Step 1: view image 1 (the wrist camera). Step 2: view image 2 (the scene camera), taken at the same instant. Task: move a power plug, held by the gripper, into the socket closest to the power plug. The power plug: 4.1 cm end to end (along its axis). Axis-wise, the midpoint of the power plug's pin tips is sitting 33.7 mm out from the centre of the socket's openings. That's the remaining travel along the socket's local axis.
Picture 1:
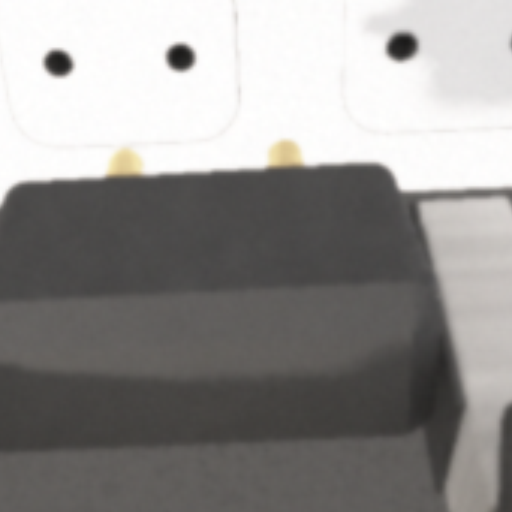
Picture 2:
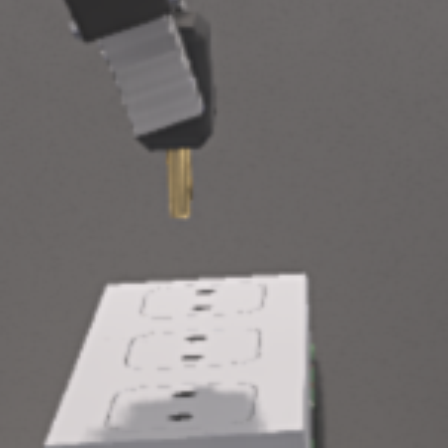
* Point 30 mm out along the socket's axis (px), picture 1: (94, 149)
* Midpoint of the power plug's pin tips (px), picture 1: (205, 157)
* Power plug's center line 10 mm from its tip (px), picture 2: (179, 163)

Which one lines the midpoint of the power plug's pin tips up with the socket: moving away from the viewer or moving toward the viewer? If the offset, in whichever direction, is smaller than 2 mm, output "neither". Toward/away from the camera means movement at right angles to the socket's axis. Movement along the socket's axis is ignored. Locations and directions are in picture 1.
Away

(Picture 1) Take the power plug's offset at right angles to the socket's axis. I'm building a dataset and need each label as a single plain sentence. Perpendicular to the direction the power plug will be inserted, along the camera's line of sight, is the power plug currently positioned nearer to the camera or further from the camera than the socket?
It is positioned nearer to the camera.
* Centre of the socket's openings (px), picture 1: (119, 60)
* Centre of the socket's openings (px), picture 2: (194, 347)
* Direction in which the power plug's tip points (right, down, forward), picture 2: [0.04, 0.99, 0.16]
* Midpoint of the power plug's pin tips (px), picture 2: (182, 209)
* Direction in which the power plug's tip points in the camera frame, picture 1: [0.01, -0.49, 0.87]
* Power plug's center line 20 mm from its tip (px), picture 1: (201, 250)
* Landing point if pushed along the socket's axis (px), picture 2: (191, 362)

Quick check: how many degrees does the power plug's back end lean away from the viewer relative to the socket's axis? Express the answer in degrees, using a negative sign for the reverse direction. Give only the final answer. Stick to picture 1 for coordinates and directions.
0
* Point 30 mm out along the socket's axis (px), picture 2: (185, 215)
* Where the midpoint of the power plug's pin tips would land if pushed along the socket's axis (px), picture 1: (208, 55)

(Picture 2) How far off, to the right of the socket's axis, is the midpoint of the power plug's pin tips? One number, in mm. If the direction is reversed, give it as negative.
-0.7
